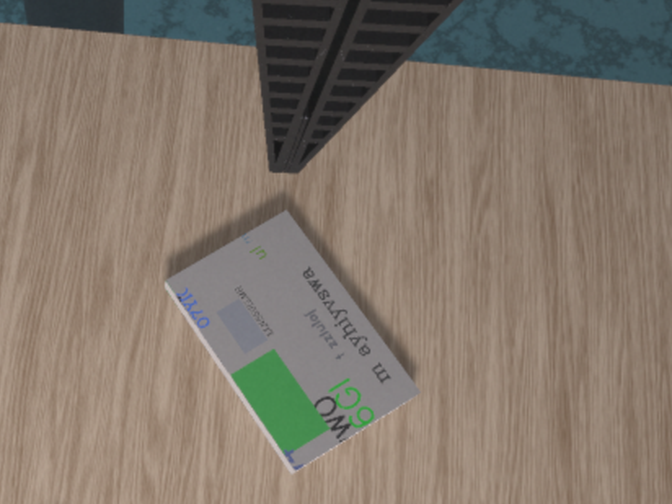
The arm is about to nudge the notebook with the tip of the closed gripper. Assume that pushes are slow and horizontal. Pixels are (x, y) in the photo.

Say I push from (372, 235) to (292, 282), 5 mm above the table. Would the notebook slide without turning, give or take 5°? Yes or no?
No
